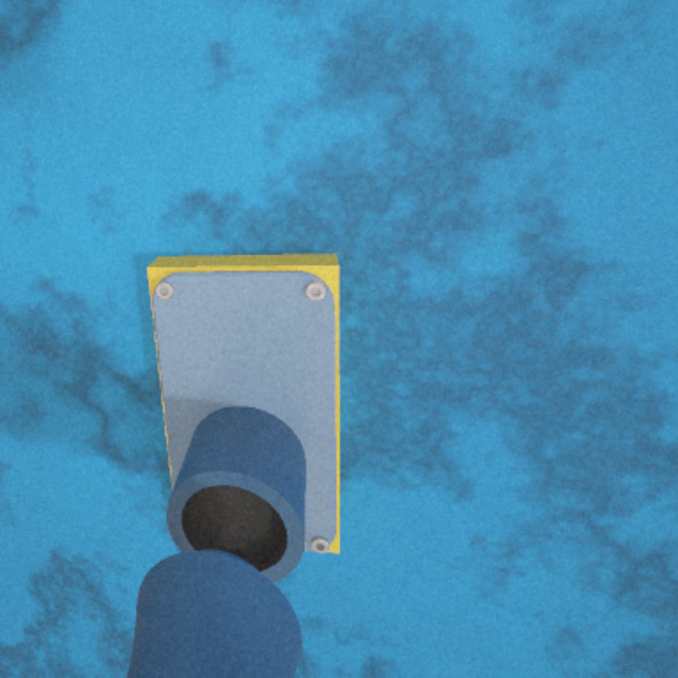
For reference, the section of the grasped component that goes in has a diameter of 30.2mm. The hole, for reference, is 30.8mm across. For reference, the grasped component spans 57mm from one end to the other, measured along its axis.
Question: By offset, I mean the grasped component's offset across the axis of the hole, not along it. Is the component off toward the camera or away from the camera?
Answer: away from the camera

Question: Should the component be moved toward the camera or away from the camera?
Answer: toward the camera

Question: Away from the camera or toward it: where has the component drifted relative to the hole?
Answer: Away from it

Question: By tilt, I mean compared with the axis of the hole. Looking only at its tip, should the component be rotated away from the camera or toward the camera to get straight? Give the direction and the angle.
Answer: Toward the camera, 5°
